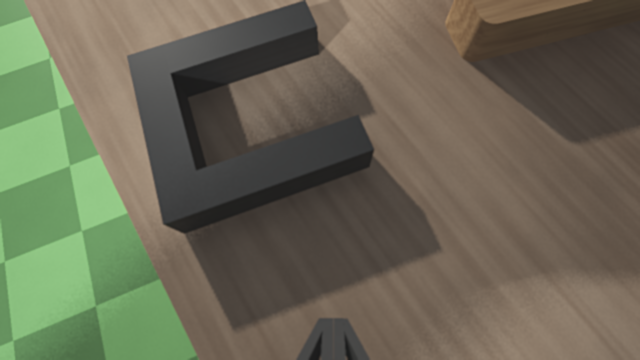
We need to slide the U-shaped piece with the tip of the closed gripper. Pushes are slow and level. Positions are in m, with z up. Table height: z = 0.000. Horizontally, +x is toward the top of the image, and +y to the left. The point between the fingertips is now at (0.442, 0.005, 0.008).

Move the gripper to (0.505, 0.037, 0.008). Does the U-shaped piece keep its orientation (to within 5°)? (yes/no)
yes

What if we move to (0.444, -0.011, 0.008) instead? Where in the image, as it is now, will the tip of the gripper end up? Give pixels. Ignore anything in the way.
(379, 319)
